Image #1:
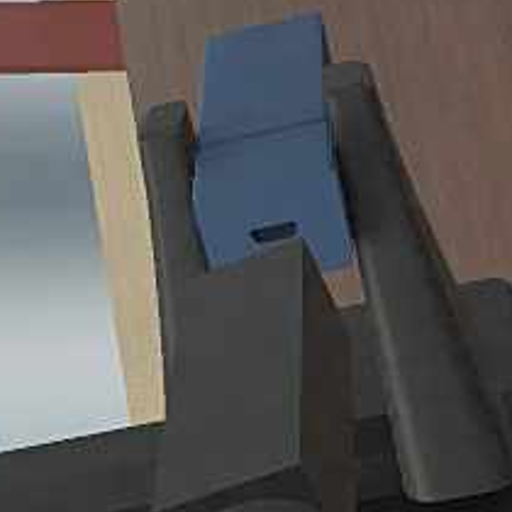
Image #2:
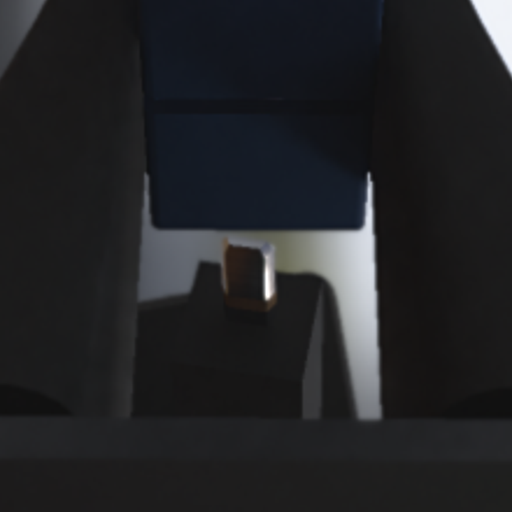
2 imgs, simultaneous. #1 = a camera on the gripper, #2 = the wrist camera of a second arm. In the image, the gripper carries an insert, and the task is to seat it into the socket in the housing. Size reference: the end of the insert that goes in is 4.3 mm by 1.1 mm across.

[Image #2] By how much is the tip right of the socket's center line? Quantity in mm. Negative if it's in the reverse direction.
-1

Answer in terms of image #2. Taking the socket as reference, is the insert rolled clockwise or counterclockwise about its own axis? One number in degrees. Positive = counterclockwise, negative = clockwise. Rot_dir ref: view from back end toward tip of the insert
+10

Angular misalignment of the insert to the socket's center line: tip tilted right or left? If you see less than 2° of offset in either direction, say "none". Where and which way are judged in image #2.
none

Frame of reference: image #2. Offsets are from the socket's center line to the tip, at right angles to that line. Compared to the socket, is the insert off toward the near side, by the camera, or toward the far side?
Toward the far side, 5 mm.

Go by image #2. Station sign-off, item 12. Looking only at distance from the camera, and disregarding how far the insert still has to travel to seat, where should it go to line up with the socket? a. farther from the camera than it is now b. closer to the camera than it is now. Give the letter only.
b

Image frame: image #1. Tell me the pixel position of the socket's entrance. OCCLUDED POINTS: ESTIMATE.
[274, 233]

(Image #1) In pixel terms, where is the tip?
[271, 253]

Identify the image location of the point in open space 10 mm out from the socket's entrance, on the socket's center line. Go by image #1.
[274, 285]

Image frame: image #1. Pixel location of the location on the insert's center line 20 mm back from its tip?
[264, 378]

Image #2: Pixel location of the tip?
[245, 242]

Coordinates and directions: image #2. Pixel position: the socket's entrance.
[258, 169]

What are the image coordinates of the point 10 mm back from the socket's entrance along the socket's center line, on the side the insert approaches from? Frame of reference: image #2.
[257, 265]

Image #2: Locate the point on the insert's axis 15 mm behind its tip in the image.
[250, 357]

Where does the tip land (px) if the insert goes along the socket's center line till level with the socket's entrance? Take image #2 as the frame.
[246, 112]

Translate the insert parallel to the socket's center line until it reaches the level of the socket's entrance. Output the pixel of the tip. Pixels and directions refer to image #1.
[270, 181]

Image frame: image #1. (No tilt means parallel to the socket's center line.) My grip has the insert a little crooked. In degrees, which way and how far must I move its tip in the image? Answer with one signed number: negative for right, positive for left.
2°

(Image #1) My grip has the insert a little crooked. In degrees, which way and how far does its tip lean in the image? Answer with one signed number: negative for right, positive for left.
-2°
